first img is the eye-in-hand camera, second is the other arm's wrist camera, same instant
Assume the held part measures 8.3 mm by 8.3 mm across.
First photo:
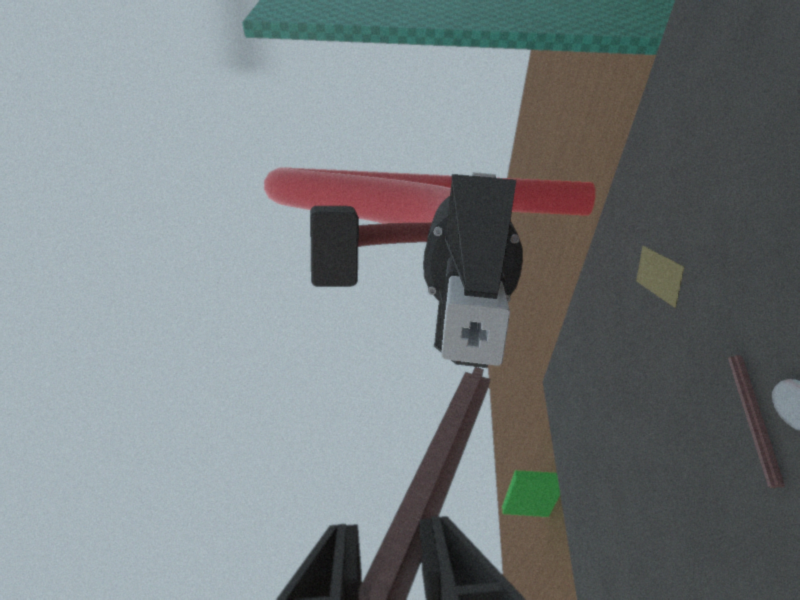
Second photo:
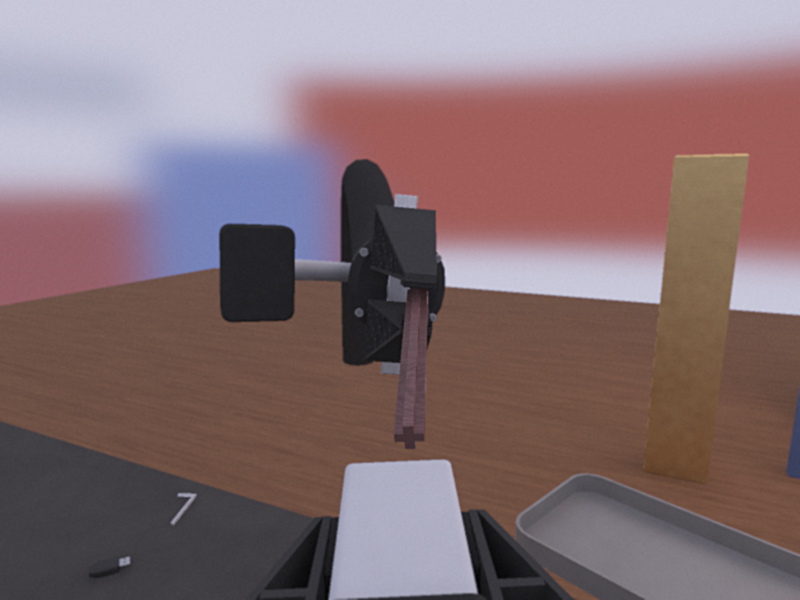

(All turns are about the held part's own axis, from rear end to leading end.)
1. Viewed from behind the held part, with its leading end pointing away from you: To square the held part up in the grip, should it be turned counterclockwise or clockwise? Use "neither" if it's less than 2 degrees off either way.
counterclockwise

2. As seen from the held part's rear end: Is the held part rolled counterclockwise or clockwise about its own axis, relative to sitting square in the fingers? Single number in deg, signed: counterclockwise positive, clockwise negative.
-9

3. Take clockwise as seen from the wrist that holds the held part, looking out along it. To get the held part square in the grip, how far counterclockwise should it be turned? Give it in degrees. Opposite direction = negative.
+9
